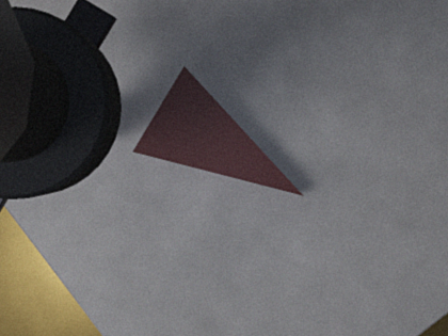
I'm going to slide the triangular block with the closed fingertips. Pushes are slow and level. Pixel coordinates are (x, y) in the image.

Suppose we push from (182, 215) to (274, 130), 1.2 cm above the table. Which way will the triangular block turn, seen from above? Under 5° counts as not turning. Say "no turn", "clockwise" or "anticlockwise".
anticlockwise
